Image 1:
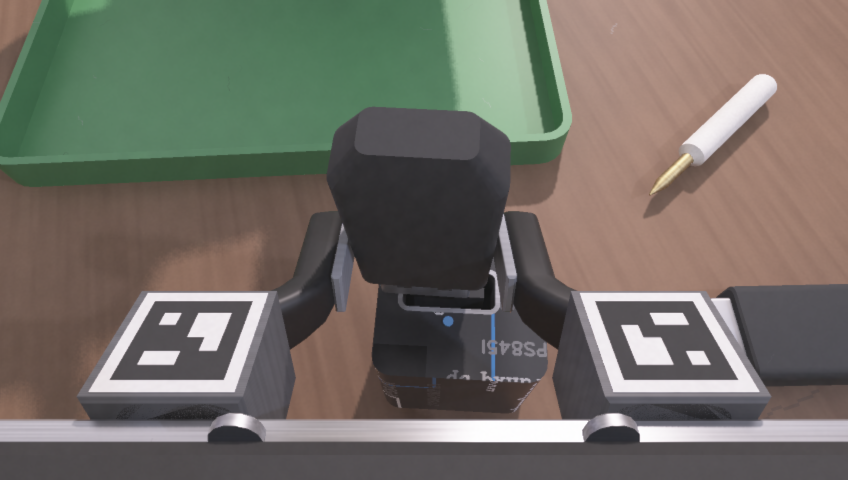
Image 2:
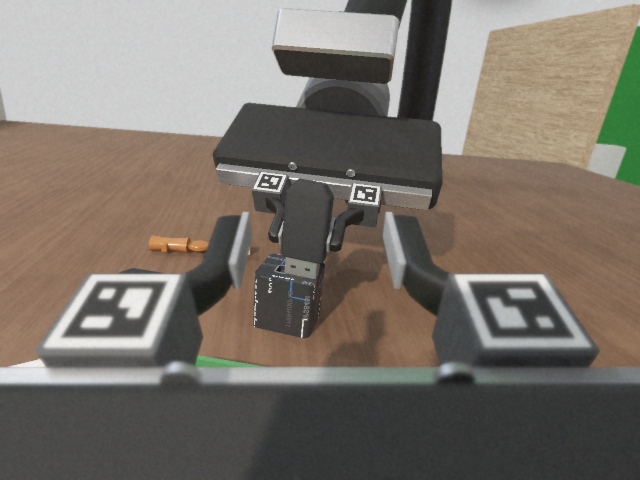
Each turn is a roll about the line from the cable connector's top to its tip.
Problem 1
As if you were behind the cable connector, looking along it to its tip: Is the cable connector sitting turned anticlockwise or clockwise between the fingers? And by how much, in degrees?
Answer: clockwise, 5 deg
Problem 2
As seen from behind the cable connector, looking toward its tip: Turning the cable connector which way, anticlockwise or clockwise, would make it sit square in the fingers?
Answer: anticlockwise
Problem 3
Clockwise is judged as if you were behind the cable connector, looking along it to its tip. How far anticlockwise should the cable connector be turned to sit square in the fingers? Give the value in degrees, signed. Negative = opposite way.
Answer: 5
